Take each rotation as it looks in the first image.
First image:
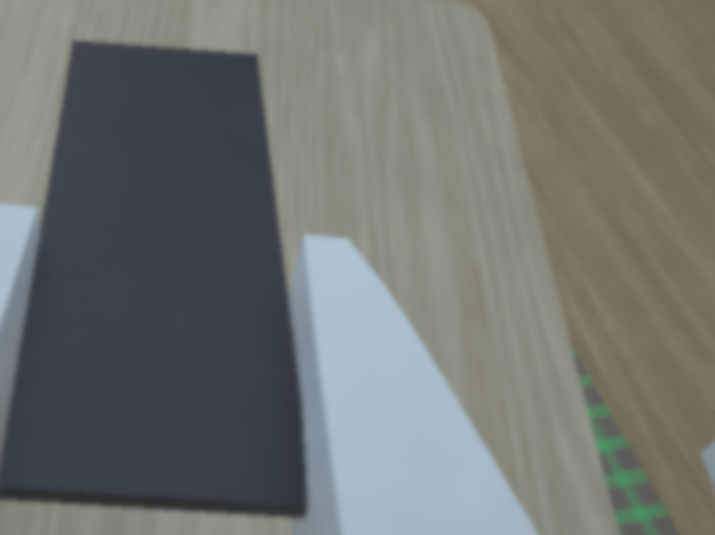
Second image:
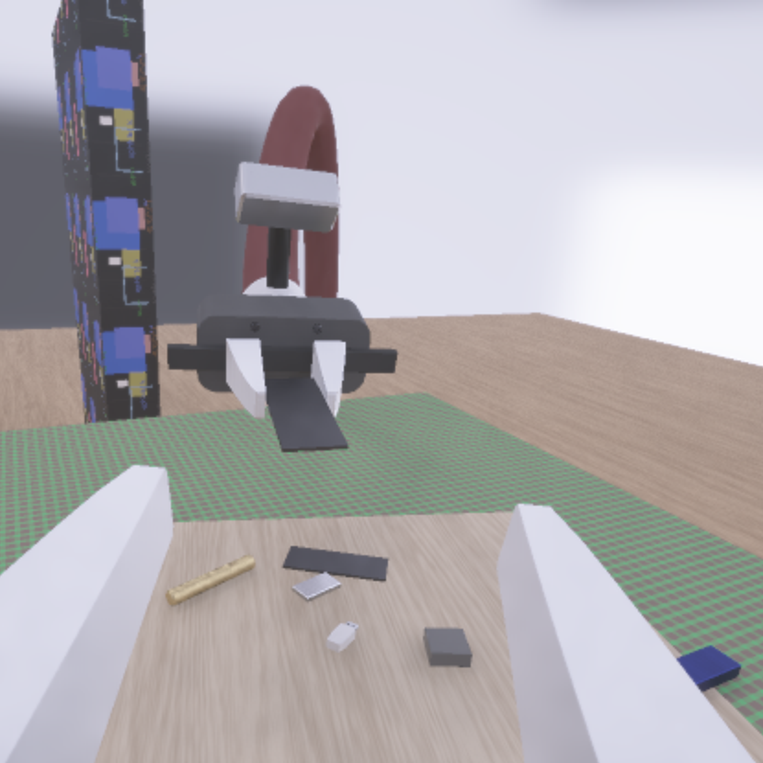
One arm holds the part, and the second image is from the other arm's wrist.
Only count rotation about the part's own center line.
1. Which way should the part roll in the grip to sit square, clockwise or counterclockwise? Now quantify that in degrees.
Counterclockwise, 1°
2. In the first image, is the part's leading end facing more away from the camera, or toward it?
Away
